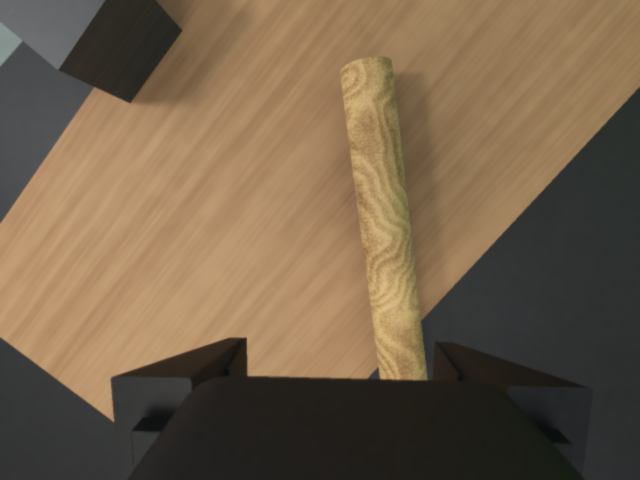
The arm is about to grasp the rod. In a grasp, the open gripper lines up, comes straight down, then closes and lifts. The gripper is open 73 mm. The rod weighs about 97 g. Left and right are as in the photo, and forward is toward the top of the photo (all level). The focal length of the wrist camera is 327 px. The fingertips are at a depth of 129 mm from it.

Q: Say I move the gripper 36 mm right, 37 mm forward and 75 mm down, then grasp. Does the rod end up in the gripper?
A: No.

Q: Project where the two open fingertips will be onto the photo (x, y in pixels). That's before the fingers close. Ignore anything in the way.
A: (334, 238) and (456, 240)

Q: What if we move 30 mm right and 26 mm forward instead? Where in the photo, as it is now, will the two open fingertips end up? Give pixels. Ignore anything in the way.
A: (322, 293) and (516, 297)

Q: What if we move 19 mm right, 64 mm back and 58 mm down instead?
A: (305, 411) and (429, 414)

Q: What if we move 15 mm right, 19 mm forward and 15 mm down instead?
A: (289, 298) and (460, 301)

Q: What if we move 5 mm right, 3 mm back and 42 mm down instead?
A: (277, 323) and (417, 326)

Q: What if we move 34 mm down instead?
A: (264, 323) and (411, 326)

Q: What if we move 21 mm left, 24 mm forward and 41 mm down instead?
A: (224, 273) and (367, 275)

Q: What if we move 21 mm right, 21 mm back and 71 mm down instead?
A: (310, 333) and (430, 336)

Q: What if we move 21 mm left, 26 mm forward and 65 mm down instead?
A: (237, 260) and (362, 262)
